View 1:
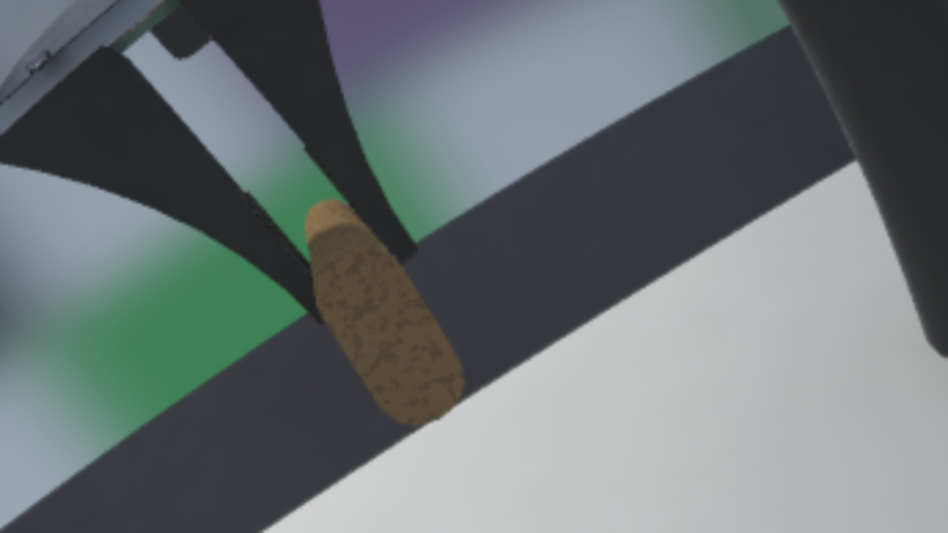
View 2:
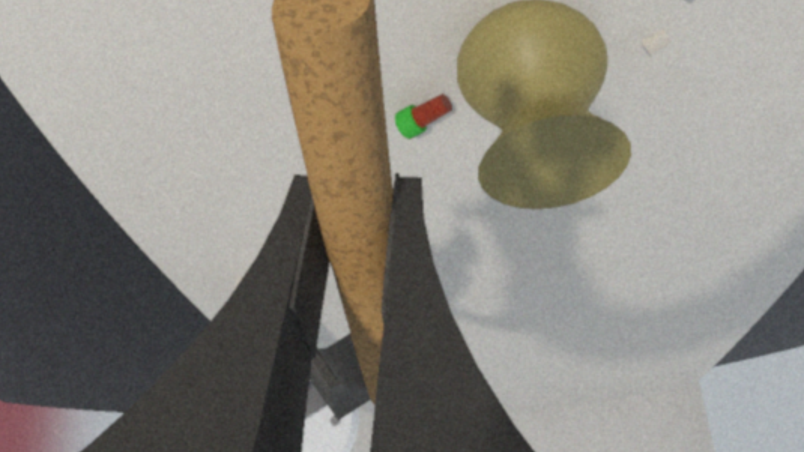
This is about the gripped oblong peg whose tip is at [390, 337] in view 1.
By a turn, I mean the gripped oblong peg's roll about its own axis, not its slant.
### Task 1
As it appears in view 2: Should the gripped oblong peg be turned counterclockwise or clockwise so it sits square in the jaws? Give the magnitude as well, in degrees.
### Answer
clockwise, 6°
